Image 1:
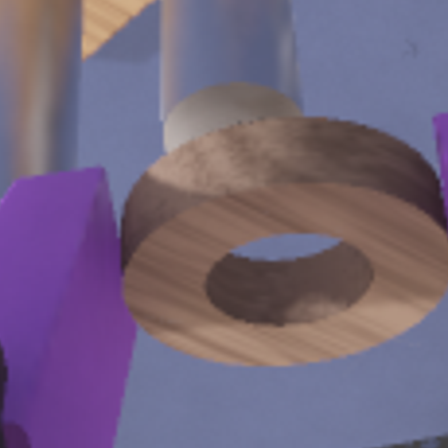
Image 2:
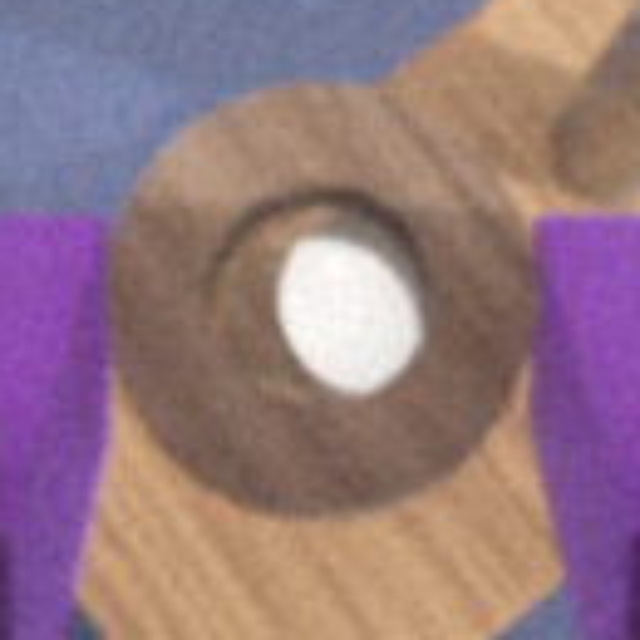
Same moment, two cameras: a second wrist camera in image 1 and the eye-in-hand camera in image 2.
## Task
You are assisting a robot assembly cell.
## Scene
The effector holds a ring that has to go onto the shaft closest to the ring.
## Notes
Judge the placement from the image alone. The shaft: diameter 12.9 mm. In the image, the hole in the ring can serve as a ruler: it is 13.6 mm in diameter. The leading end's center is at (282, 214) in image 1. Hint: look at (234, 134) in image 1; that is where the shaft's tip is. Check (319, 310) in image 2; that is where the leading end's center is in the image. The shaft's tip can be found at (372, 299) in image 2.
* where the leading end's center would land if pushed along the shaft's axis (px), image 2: (319, 320)
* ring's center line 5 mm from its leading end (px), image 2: (319, 295)

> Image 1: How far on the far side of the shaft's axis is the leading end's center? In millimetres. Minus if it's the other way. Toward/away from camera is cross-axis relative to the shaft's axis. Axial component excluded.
-1.9
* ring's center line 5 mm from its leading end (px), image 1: (288, 265)

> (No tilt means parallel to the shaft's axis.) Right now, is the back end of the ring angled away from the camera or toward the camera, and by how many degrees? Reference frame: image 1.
Away from the camera, 7 degrees

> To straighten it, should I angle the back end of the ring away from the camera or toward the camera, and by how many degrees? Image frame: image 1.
Toward the camera, 7 degrees
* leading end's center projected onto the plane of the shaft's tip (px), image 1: (273, 116)
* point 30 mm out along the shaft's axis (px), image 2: (386, 261)
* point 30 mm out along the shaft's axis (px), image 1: (253, 421)
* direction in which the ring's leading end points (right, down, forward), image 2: [0.00, 0.33, 0.95]
